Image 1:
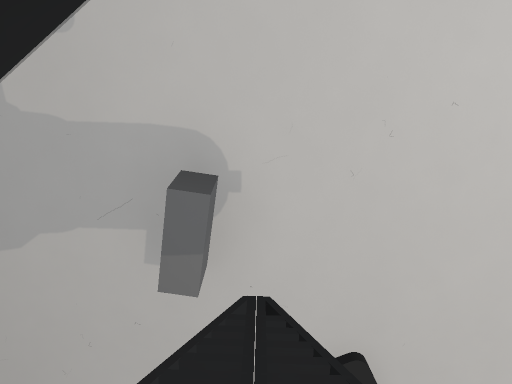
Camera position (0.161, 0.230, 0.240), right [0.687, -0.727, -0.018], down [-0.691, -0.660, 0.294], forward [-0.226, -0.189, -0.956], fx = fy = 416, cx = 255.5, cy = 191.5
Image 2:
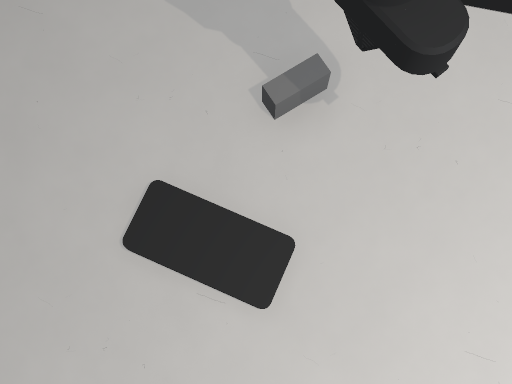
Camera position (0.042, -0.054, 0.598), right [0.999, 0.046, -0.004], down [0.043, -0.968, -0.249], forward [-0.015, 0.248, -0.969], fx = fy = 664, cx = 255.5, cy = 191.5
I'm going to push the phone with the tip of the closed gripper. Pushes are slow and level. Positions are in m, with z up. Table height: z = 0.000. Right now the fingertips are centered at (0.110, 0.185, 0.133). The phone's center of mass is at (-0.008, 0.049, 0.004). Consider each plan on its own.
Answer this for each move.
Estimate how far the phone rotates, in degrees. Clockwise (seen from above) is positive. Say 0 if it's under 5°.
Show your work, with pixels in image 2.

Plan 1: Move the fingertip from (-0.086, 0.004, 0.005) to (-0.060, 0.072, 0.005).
Center of mass: (209, 243)
Path: (118, 288) to (153, 215)
Looking along the push, its line passes 0.057 m left of the center of mass.
Pushing on the left turns it clockwise.
Answer: 23

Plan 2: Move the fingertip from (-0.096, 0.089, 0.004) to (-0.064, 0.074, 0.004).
Center of mass: (209, 243)
Path: (116, 195) to (149, 213)
Looking along the push, its line passes 0.001 m right of the center of mass.
That leaves almost no lever to turn it.
Answer: 0
